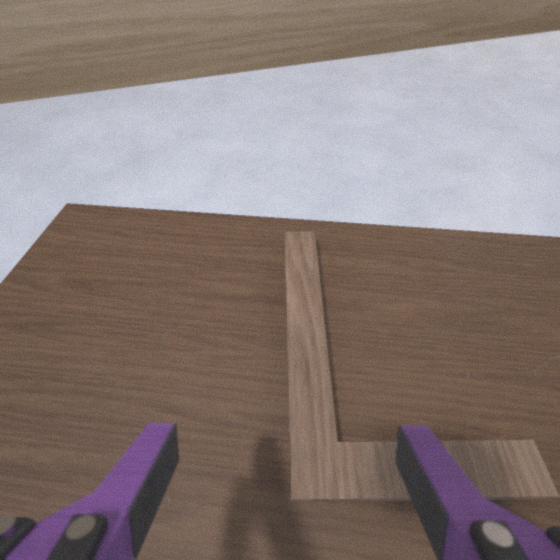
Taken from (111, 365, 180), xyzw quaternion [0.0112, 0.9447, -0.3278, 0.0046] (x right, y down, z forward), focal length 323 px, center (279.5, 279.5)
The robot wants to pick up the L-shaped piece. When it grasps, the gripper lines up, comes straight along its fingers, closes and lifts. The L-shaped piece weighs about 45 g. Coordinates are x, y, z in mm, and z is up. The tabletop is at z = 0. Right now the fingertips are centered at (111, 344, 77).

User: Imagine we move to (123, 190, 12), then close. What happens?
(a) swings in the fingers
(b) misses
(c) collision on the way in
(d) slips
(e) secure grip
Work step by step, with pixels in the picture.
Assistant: Open fingertips: (221, 235) and (306, 235)
Their height above the table: 12 mm
Way in: a finger hits the L-shaped piece at (315, 244).
Answer: c

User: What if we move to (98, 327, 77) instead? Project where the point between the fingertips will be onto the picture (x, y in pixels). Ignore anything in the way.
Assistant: (323, 384)

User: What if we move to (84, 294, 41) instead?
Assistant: (339, 342)

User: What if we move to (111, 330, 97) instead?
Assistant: (285, 368)

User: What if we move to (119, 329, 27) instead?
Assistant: (265, 431)
